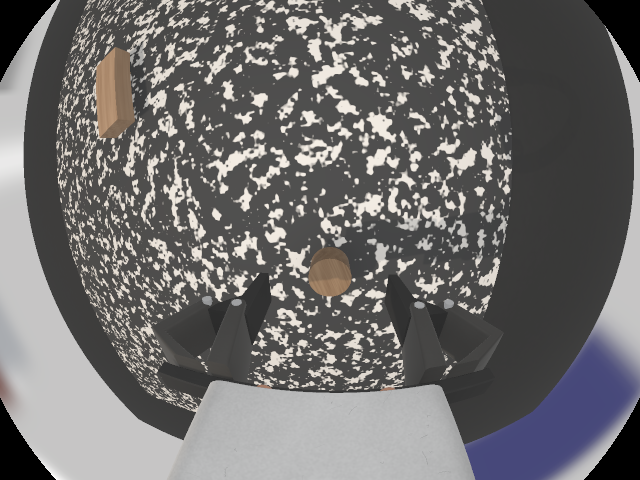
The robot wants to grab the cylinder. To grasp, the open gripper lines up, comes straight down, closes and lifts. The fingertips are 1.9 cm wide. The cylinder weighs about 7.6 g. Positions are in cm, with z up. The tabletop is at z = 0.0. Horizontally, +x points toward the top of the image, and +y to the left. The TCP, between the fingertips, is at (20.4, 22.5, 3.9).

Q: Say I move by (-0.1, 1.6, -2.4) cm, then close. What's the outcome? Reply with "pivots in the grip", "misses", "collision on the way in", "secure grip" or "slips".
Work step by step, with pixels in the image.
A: Open fingertips: (257, 269) and (355, 271)
Their height above the table: 1.5 cm
Way in: clear.
The fingers overlap it by 0.6 cm from their tips.
Width at the pads: 2.7 cm
Once gripped, the pads press on it head-on.
Weight: about 7.6 g
Center of mass: (329, 271), 0.2 cm horizontally from the middle of where it's gripped
The pads can hold that.
Answer: secure grip
